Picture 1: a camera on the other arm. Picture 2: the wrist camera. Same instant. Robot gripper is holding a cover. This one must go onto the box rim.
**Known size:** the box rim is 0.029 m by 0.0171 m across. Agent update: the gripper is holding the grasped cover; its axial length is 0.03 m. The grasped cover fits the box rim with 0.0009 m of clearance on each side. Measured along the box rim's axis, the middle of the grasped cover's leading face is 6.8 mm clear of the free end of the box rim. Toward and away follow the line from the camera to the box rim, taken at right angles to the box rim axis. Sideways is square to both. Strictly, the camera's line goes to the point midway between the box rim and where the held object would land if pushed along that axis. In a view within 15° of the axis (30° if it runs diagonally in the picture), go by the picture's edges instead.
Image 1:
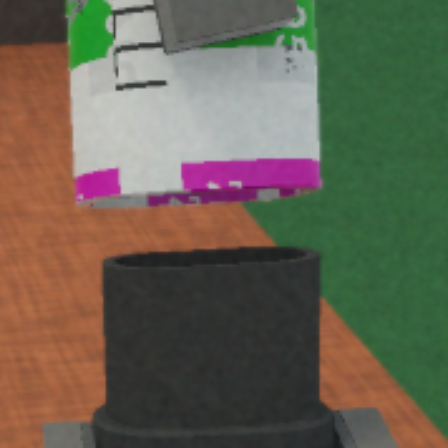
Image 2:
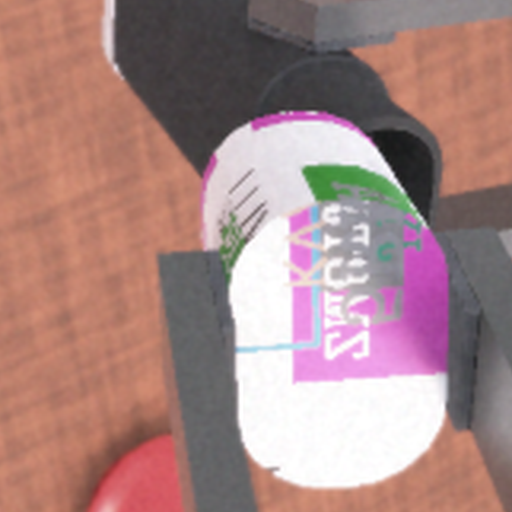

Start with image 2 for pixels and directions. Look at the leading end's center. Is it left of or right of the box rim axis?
Left
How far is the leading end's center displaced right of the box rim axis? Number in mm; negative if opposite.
-9.4
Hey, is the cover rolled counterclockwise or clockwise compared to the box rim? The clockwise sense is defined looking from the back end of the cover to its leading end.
Counterclockwise
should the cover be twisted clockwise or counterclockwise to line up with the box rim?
clockwise
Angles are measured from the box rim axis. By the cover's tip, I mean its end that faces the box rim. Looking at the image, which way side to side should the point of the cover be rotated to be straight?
Left
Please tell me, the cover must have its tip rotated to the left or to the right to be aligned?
To the left.
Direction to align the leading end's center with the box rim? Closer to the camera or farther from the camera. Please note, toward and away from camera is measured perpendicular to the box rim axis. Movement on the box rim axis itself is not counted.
Farther
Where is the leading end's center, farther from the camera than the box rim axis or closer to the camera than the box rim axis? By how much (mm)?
9.8 mm closer
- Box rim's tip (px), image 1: [209, 257]
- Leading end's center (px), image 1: [196, 198]
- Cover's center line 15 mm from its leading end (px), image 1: [191, 94]
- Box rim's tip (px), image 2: [374, 220]
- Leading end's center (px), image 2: [293, 241]
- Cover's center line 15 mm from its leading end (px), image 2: [314, 291]
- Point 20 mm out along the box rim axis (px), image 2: [439, 283]
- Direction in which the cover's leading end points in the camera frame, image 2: [0.06, -0.37, 0.93]
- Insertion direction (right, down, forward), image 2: [-0.11, -0.37, 0.92]
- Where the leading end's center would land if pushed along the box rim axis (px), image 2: [276, 220]
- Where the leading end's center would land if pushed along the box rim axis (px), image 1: [196, 245]
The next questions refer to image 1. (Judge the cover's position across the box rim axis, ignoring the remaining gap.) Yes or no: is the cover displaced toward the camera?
No
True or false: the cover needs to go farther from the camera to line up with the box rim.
False
